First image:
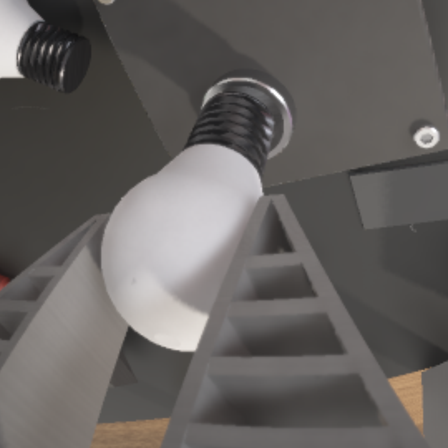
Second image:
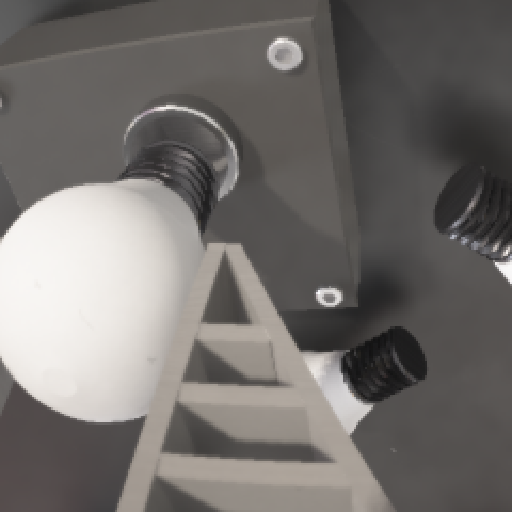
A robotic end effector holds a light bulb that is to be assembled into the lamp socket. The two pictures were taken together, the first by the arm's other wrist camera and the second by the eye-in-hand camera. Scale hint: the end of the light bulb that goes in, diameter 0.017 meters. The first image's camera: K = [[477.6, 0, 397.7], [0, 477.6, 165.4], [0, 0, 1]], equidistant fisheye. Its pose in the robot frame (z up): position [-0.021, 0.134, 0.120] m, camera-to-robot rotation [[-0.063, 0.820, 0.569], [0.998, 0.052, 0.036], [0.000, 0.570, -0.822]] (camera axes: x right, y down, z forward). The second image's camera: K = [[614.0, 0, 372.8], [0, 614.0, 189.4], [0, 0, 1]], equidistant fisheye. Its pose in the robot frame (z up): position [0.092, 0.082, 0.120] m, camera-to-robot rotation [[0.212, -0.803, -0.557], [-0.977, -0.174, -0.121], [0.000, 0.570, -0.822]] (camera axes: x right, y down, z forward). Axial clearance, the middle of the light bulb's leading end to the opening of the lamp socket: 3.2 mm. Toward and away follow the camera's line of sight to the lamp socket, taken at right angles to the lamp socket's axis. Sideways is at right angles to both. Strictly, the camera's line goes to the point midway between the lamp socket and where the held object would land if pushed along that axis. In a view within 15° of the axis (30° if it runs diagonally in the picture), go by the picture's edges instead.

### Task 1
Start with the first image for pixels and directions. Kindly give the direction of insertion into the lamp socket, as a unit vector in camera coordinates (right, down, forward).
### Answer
[0.00, -0.57, 0.82]
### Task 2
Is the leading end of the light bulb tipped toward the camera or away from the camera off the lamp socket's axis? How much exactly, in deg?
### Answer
toward, 7.3°
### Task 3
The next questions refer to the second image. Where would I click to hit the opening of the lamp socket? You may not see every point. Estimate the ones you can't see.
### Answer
[178, 161]
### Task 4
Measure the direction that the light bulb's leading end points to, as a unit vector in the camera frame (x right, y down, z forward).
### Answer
[-0.02, -0.43, 0.90]
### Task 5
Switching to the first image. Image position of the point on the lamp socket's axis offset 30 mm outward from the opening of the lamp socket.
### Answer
[200, 210]
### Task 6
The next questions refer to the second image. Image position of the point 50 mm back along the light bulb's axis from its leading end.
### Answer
[60, 378]
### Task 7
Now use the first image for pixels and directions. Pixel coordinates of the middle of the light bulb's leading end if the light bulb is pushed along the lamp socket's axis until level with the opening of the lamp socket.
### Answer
[242, 114]
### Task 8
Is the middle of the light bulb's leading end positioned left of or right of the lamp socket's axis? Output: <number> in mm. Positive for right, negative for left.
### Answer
-1
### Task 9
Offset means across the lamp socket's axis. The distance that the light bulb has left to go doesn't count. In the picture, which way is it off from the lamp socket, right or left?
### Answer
left
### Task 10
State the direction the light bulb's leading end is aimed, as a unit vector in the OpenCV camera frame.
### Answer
[-0.01, -0.69, 0.72]
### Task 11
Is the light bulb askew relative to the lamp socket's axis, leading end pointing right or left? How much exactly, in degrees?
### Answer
left, 5.5°
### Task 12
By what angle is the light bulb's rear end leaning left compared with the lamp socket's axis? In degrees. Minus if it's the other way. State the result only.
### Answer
-5.5
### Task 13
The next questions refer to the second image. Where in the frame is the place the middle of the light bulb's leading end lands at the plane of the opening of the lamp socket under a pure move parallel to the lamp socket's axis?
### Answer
[179, 172]
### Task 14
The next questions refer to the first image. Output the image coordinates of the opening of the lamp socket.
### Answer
[244, 122]
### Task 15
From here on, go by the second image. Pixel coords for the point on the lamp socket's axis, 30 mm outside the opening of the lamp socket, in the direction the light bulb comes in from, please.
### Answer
[125, 276]
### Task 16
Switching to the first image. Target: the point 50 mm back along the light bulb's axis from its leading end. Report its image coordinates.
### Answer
[168, 336]
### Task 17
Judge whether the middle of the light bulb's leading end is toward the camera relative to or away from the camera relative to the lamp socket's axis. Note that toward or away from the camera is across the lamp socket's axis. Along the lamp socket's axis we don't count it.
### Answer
toward
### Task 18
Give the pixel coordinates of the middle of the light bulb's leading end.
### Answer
[238, 121]
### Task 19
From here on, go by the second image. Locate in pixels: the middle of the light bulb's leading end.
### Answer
[174, 182]
